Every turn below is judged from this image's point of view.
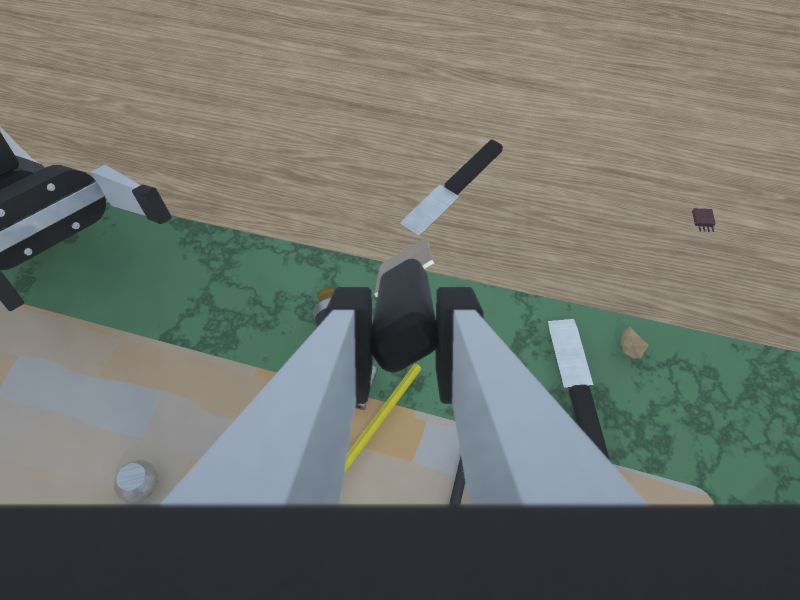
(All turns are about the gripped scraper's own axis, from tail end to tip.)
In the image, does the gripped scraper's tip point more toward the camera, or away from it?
Away
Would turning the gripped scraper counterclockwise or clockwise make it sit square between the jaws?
Clockwise
